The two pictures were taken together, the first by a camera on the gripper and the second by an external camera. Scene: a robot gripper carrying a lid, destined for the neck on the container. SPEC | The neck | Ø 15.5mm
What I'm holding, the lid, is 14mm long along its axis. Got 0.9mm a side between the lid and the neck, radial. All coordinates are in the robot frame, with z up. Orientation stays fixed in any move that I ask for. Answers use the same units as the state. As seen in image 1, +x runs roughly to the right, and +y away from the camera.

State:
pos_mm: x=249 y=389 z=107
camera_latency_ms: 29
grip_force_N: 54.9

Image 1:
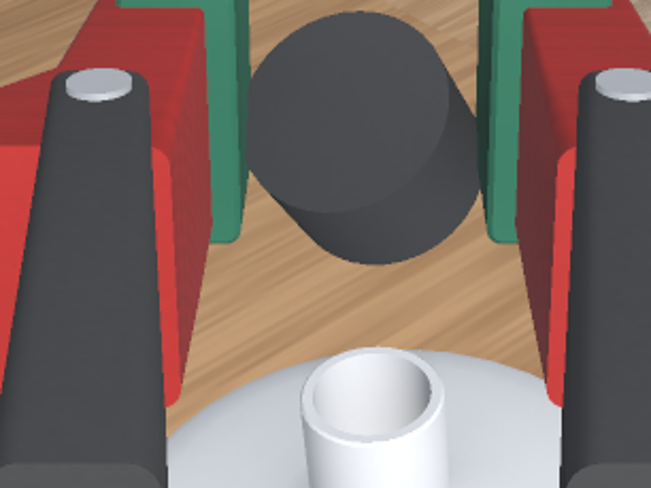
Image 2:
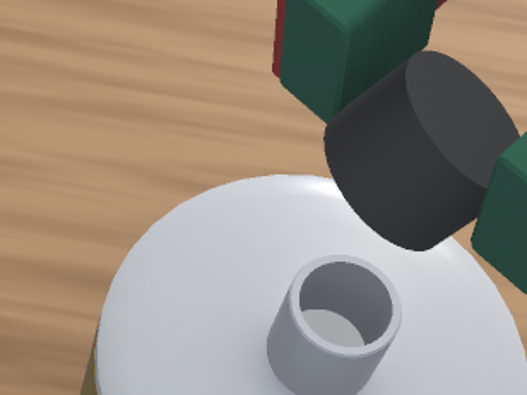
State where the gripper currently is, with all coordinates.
x=249 y=389 z=107
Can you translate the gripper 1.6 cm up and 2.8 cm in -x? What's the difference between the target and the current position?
x=-28 y=0 z=16
